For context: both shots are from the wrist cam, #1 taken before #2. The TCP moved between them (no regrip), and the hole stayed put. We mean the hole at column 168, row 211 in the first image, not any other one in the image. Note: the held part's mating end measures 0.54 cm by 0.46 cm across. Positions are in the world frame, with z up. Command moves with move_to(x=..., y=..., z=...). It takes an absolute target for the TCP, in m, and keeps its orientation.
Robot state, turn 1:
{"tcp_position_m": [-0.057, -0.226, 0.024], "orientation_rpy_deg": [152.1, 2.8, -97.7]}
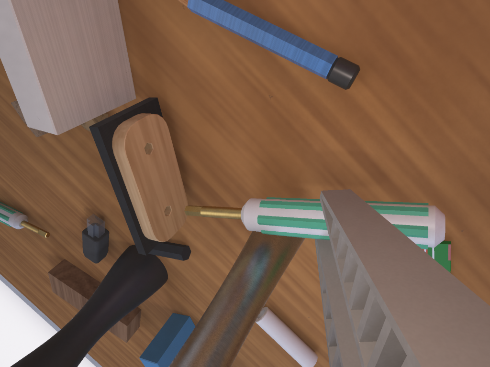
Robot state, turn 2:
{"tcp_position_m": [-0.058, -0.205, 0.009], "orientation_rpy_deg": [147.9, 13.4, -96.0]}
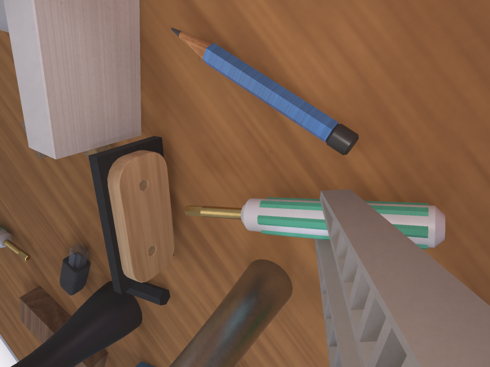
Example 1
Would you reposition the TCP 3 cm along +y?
move_to(x=-0.058, y=-0.175, z=0.009)
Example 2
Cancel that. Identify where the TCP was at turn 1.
[-0.057, -0.226, 0.024]
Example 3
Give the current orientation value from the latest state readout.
[147.9, 13.4, -96.0]
